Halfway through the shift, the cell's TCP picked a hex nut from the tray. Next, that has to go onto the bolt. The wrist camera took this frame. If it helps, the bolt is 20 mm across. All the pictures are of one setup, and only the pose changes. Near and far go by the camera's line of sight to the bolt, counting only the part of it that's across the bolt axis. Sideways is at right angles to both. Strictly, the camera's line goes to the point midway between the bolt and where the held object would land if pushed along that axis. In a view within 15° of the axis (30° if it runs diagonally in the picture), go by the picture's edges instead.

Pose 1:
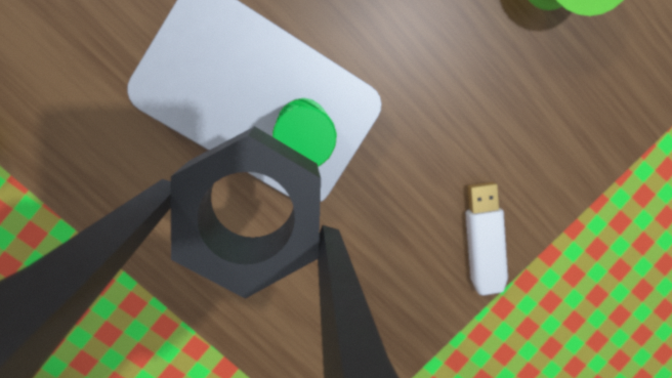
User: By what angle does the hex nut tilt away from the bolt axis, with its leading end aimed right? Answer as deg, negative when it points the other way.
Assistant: -0.4
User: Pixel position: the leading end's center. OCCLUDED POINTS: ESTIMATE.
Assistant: (253,197)
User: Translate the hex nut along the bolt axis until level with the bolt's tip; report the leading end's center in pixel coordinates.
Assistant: (259,179)
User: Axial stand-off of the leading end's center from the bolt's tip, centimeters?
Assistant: Hard to tell when looking along the axis: probably 1.70 to 3.20 cm. A look from the side would settle it.

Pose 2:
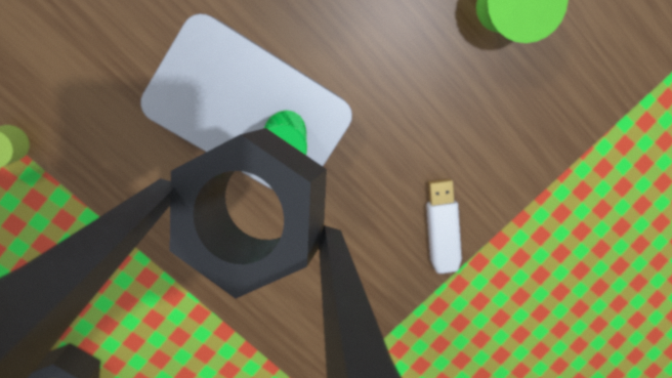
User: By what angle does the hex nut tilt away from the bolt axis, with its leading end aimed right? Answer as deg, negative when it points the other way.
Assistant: 14.7
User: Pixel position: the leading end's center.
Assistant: (264,199)
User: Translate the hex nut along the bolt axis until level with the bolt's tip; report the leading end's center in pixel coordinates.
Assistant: (276,151)
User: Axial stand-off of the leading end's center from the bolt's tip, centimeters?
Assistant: Hard to tell when looking along the axis: probably 5.30 to 7.10 cm. A look from the side would settle it.

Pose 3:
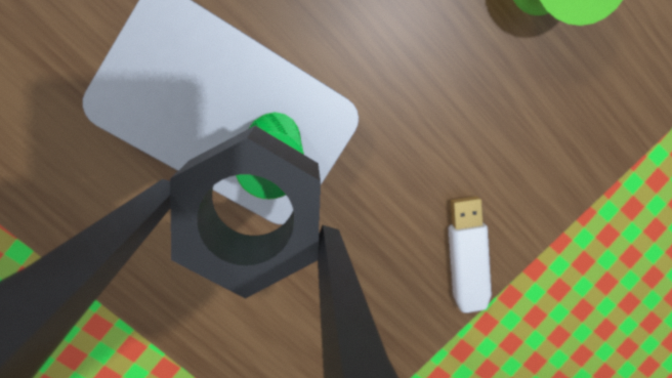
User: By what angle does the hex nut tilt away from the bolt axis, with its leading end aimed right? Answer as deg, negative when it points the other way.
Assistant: 1.7
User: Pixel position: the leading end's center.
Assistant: (254,196)
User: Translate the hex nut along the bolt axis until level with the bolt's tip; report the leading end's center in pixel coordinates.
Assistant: (256,186)
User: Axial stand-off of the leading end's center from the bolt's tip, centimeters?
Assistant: Hard to tell when looking along the axis: probably 0.60 to 2.00 cm. A look from the side would settle it.

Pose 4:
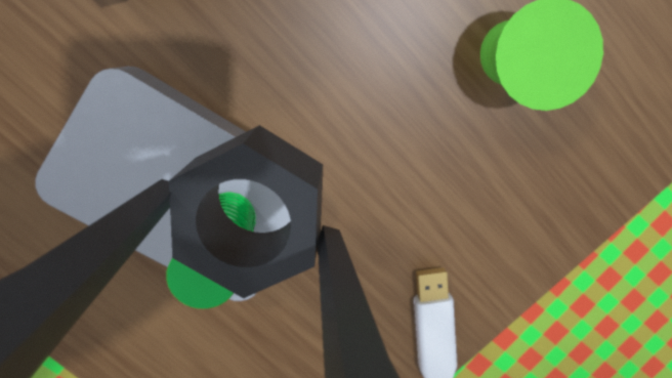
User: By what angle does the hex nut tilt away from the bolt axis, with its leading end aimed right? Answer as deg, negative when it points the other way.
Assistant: 4.7
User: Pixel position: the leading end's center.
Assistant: (259,194)
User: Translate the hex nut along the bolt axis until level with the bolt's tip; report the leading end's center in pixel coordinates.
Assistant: (260,191)
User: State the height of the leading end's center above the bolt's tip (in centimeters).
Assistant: 0.31 cm

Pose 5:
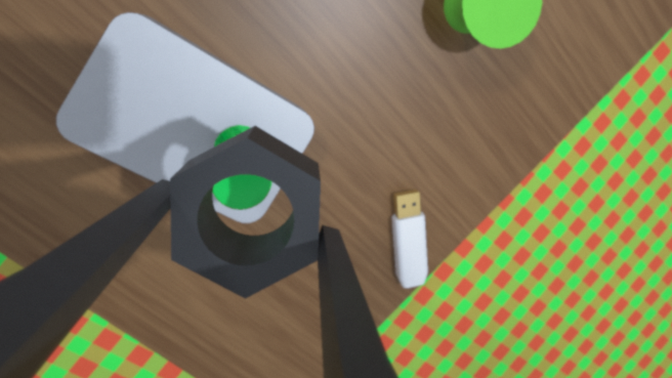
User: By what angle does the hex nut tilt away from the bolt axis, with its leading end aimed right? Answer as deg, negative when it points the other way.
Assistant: 8.7
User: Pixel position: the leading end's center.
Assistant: (254,196)
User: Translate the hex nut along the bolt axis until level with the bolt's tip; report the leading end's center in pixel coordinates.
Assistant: (249,163)
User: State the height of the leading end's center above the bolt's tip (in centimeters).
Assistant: 2.99 cm

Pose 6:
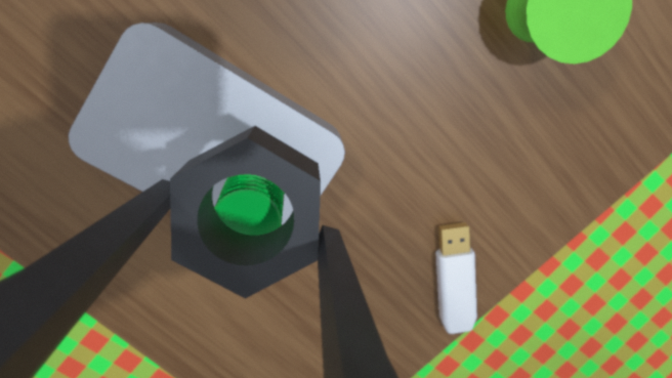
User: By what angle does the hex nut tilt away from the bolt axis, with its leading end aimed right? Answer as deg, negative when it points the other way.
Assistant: 1.3
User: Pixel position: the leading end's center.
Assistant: (254,196)
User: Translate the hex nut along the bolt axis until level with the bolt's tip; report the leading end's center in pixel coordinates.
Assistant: (256,186)
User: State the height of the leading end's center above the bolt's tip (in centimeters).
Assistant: 0.71 cm

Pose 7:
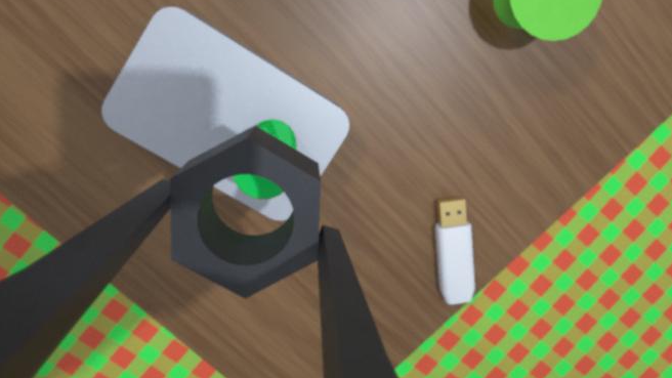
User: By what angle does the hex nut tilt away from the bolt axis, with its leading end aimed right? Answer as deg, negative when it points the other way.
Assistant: 0.0
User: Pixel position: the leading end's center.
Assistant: (254,196)
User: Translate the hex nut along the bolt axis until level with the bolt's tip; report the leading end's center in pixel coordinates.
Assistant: (263,170)
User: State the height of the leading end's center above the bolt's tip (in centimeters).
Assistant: 2.57 cm

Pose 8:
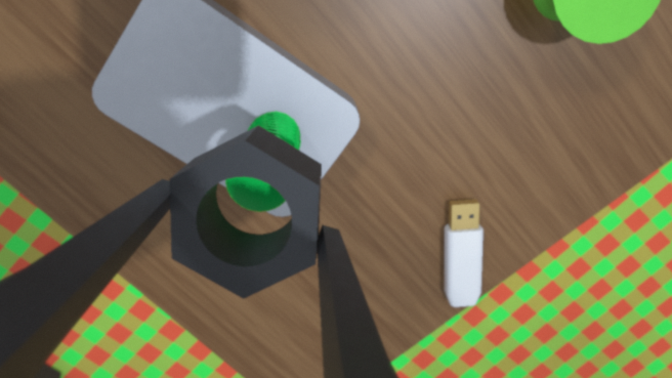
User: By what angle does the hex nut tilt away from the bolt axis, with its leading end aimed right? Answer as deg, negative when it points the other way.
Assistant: 3.3
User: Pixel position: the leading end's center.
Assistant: (257,195)
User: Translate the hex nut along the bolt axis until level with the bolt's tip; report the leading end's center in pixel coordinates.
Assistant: (263,177)
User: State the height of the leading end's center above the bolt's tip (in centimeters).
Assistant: 1.23 cm
